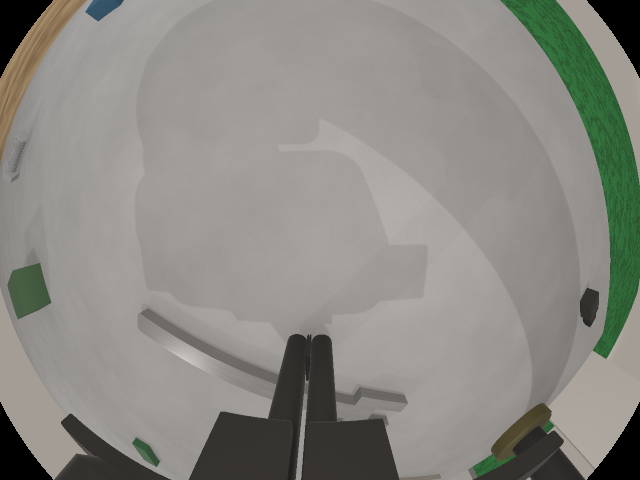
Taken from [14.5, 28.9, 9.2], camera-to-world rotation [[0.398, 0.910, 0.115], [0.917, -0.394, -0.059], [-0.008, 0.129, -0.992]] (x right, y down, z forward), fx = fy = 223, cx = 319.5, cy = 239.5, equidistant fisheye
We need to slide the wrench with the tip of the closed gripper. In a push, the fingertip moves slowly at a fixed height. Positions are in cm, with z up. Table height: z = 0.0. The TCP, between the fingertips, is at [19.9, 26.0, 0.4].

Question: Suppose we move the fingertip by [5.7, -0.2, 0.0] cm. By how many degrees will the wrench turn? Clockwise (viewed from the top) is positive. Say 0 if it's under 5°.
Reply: 15

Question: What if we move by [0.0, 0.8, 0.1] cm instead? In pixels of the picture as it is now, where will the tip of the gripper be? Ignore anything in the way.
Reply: [326, 342]

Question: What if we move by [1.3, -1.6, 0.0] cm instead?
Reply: [291, 375]

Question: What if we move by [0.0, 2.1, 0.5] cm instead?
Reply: [353, 337]

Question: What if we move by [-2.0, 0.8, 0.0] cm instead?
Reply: [306, 306]
